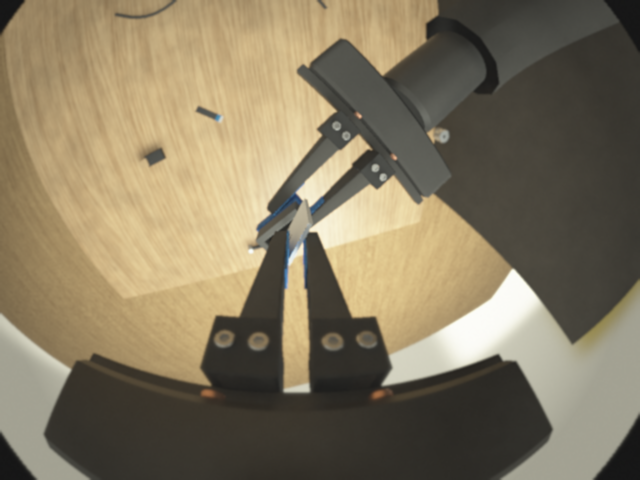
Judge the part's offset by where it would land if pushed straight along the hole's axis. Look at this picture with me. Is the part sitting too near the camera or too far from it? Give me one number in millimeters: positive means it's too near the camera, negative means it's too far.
+12.9 mm
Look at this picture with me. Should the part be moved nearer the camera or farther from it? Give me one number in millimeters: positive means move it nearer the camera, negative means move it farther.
-12.9 mm
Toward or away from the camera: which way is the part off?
Toward the camera
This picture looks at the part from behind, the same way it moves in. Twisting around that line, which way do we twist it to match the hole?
Clockwise.
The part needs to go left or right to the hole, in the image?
Left
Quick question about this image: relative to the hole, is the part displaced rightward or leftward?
It's displaced rightward.
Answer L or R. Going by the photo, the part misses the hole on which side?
R
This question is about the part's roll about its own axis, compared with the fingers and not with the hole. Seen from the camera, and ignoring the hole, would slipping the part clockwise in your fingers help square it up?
No
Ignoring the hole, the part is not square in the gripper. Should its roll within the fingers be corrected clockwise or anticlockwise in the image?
Anticlockwise
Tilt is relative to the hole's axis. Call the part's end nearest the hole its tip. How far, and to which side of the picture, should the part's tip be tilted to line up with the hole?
2° to the right
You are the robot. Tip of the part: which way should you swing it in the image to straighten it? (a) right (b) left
a
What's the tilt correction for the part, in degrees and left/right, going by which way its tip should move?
2° right
